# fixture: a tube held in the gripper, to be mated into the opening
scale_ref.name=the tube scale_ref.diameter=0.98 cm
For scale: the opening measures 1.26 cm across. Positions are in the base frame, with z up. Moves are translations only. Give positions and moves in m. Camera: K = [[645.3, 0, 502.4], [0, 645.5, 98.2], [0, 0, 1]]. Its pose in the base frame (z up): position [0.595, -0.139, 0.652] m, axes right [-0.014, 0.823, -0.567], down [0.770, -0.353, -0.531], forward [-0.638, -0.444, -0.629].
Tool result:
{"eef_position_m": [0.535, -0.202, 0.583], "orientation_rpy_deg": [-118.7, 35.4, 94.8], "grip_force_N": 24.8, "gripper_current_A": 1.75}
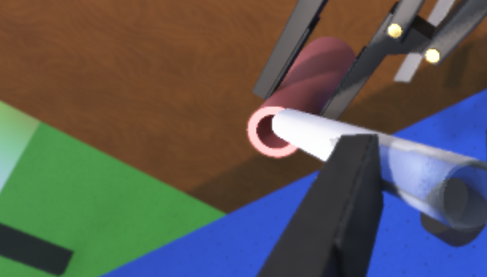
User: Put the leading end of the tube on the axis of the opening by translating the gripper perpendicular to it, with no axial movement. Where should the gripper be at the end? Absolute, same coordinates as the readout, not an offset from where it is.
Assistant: [0.539, -0.212, 0.583]
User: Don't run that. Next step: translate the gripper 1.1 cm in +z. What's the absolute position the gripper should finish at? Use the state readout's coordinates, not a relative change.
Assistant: [0.535, -0.202, 0.594]
